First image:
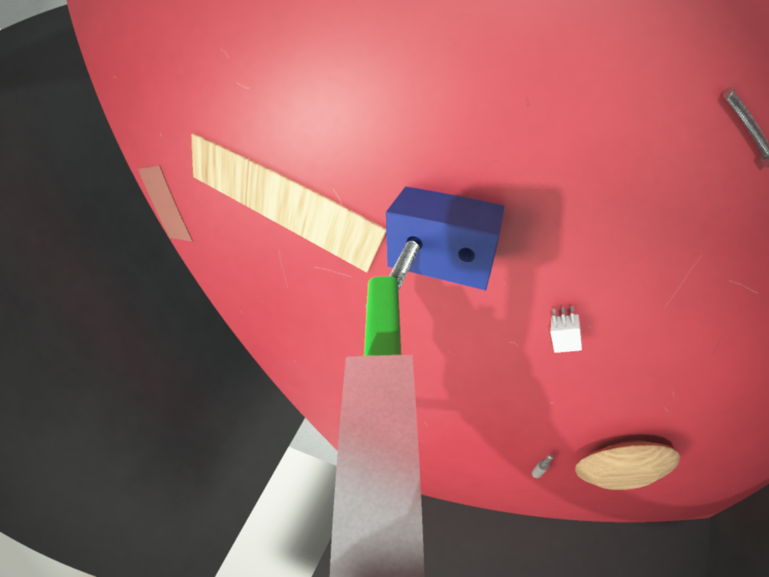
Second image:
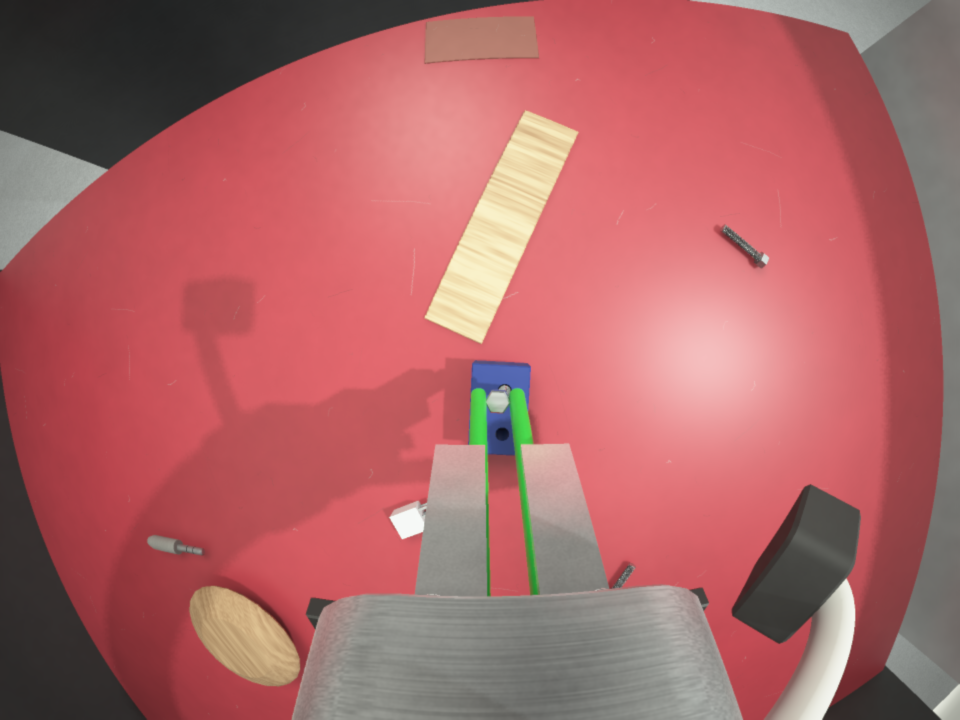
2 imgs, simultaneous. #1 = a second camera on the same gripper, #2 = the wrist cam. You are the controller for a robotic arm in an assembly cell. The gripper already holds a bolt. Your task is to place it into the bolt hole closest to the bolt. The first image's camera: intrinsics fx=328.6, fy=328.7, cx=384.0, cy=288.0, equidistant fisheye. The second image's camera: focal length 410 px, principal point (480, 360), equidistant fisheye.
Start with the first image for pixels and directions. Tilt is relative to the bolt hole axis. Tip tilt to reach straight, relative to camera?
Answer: 5° away from the camera.
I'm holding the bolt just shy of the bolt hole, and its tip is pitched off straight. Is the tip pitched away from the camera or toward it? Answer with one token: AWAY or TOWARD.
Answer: TOWARD
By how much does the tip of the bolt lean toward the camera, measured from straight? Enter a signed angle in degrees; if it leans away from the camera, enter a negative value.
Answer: 5°
